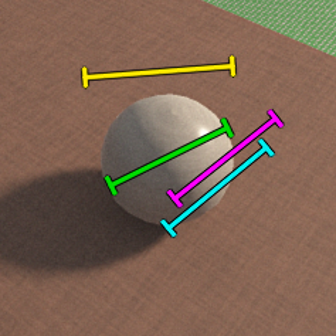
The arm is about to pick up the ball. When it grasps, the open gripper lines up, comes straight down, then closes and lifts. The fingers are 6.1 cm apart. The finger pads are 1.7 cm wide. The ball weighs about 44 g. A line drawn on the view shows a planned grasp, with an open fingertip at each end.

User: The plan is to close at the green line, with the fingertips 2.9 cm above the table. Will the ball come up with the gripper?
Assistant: Yes
